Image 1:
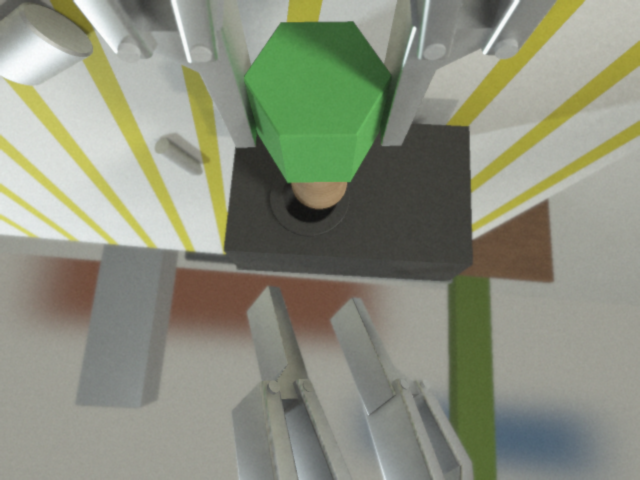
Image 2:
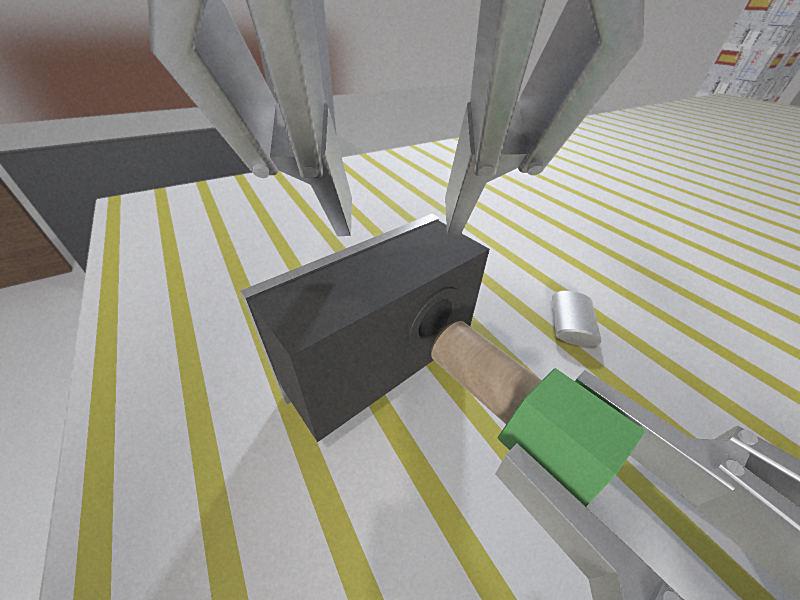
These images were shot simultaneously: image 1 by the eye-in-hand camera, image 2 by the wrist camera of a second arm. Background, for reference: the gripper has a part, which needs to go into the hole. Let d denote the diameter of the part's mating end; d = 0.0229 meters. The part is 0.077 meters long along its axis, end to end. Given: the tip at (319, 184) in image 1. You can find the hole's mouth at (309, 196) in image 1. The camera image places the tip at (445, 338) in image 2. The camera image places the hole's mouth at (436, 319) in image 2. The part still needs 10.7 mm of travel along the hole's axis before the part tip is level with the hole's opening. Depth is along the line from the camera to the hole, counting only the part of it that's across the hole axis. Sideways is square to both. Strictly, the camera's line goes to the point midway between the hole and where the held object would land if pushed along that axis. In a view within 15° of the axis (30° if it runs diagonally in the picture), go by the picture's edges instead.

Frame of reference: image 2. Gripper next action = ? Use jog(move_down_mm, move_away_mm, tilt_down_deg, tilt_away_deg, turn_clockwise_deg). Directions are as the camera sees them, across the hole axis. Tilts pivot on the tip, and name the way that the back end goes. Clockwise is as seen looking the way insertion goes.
jog(-4.4, 0.9, 0, 0, 0)
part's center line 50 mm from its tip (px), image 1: (318, 126)
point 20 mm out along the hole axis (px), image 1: (308, 179)
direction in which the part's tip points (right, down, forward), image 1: [0.00, 0.25, 0.97]
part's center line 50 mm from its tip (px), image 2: (538, 414)
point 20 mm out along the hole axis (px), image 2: (467, 343)
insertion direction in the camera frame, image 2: [-0.64, -0.53, 0.56]
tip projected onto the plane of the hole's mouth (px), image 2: (430, 325)
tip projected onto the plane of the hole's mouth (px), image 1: (319, 193)
